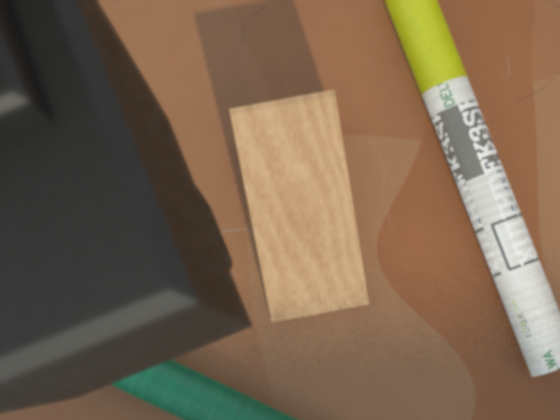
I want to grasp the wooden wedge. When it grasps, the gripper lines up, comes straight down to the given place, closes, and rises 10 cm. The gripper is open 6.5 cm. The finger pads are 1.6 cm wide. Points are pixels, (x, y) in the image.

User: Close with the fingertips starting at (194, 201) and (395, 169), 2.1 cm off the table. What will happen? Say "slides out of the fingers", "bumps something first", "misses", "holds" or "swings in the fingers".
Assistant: holds
